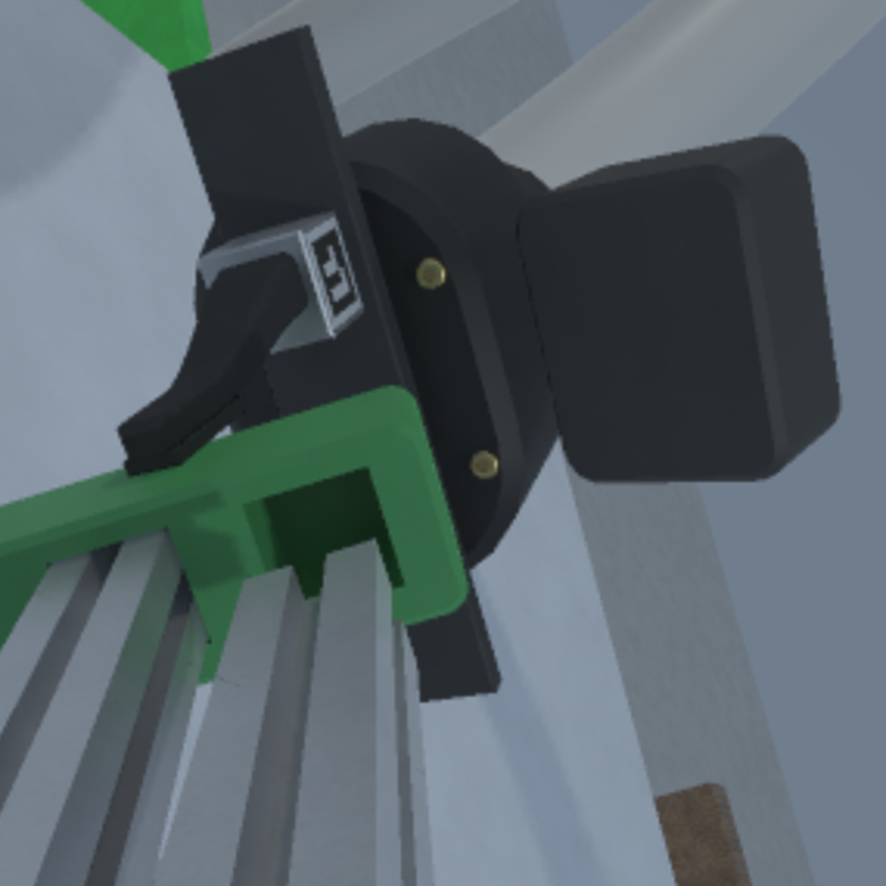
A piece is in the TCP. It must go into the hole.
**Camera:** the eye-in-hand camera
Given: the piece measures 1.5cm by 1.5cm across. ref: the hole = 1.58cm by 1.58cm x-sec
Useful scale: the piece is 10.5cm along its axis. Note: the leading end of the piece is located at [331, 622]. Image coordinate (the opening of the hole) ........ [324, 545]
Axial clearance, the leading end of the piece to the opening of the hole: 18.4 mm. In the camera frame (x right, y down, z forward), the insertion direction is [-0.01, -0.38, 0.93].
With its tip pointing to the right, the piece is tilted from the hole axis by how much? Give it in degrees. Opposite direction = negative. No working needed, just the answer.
1.5
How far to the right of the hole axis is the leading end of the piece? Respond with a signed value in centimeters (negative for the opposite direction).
0.1
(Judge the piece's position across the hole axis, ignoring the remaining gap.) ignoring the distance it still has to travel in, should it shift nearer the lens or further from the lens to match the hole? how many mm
nearer the lens, 3 mm
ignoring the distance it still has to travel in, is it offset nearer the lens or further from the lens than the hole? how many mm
further from the lens, 3 mm
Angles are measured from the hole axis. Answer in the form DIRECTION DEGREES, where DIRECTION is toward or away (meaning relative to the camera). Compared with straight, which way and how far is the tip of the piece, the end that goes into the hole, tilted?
away 2.4
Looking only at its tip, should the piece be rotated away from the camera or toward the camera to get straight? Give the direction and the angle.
Toward the camera, 2.4°
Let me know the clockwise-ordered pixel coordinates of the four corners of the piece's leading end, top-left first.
[244, 580], [375, 539], [416, 663], [288, 701]
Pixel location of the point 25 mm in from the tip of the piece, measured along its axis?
[323, 709]
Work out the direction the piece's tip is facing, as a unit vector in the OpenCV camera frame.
[0.01, -0.34, 0.94]
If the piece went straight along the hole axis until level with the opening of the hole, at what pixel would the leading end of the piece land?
[331, 567]
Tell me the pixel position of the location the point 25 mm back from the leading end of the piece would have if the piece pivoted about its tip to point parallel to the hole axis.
[330, 720]
